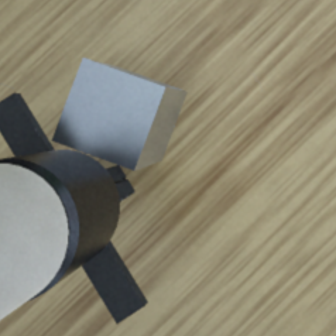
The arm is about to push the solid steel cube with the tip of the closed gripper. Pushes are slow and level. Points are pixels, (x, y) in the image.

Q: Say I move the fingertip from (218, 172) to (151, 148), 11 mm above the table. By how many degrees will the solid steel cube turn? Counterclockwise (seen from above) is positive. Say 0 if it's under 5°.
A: -28
